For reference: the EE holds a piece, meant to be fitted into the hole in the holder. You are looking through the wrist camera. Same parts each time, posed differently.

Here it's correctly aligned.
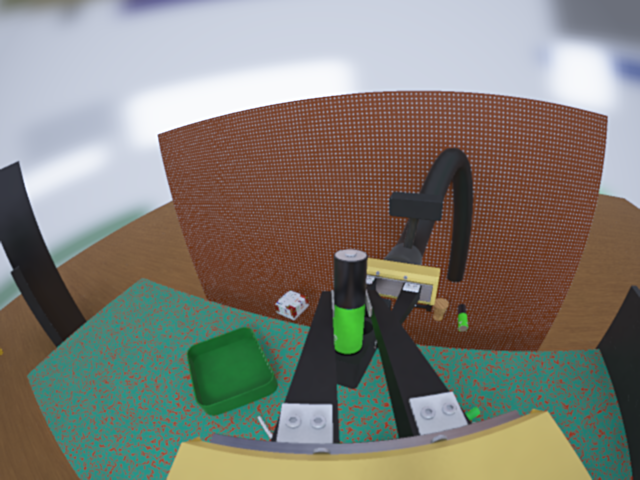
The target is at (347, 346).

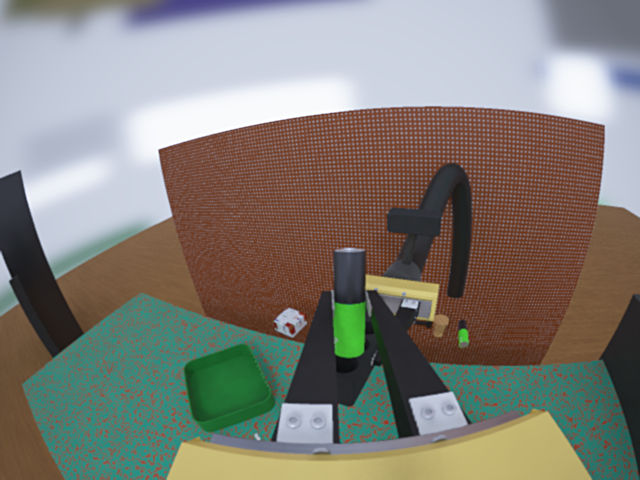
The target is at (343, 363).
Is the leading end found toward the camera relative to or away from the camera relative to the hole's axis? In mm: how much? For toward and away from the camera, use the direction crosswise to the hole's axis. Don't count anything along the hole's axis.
0 mm
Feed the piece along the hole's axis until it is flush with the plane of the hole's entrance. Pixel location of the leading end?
(348, 363)

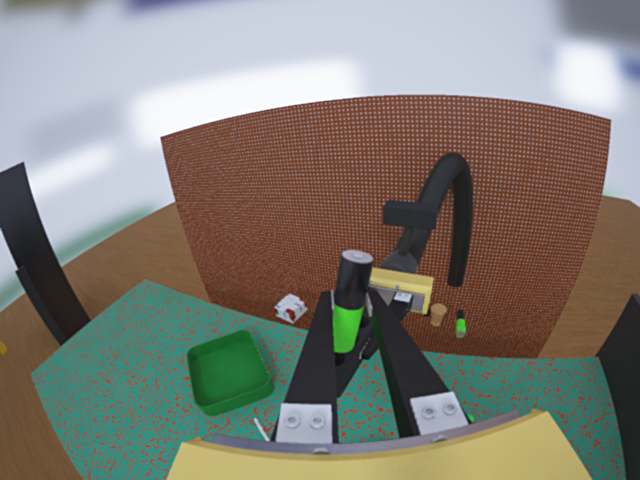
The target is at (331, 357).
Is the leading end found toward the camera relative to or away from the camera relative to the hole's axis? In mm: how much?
Away, 2 mm
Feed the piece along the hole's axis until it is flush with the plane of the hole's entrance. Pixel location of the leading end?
(339, 355)

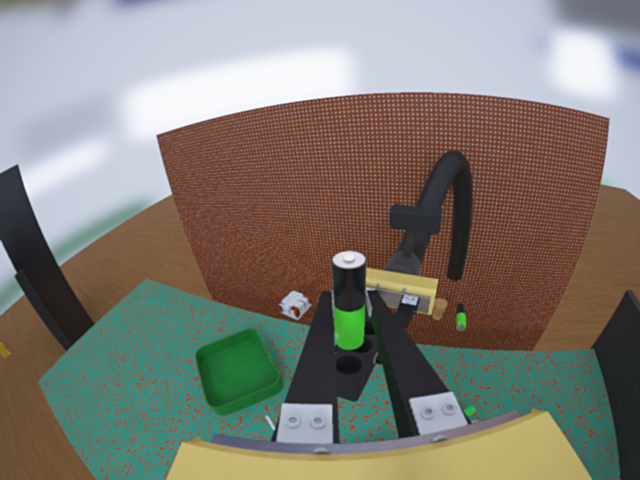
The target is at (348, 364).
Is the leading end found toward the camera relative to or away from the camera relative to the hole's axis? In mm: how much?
0 mm
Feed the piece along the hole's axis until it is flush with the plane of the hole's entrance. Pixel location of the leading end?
(348, 364)

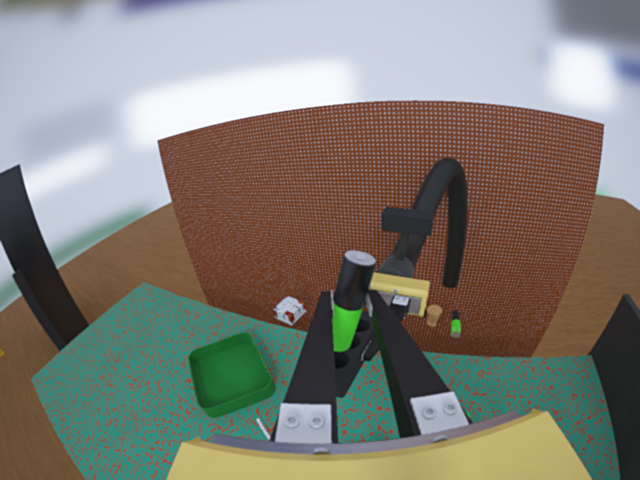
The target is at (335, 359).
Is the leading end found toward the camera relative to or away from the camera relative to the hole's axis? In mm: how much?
Toward, 6 mm
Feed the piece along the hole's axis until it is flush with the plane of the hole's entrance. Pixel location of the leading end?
(335, 364)

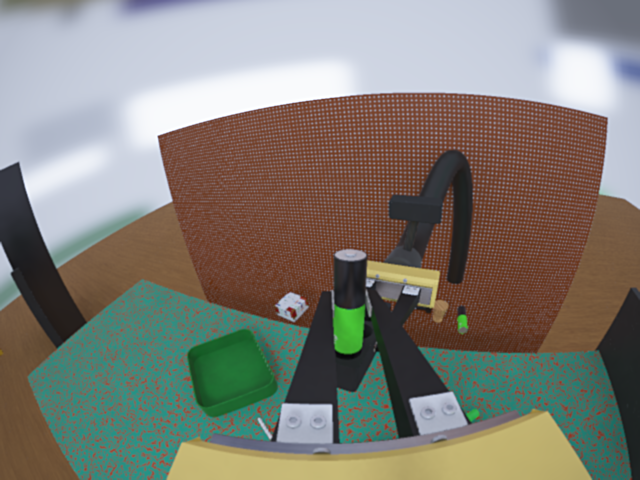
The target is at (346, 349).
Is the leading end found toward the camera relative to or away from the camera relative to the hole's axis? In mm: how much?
0 mm
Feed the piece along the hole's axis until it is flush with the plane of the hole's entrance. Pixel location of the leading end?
(347, 349)

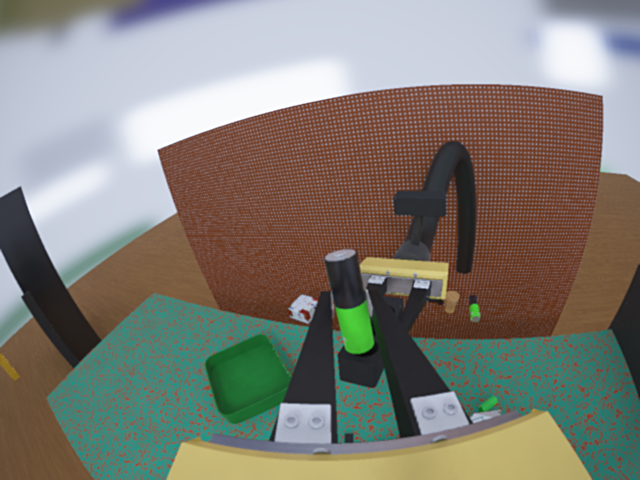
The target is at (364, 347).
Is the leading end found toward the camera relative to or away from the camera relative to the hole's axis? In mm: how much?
Toward, 6 mm
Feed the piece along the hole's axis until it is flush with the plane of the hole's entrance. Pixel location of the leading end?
(359, 353)

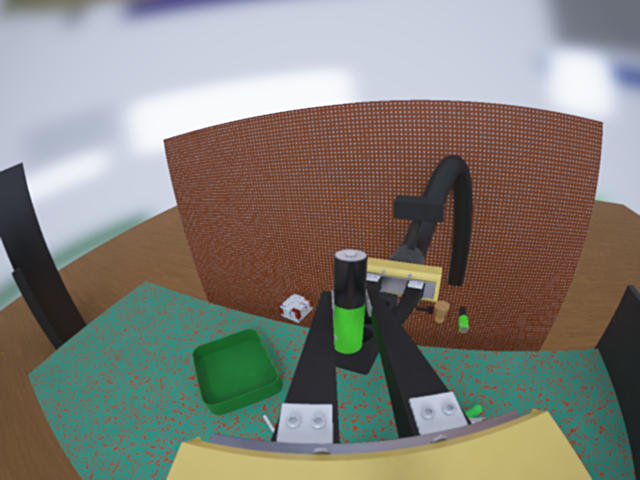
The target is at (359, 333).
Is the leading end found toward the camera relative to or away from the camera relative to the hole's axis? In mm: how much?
Toward, 16 mm
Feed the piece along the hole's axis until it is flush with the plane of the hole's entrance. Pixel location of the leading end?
(347, 345)
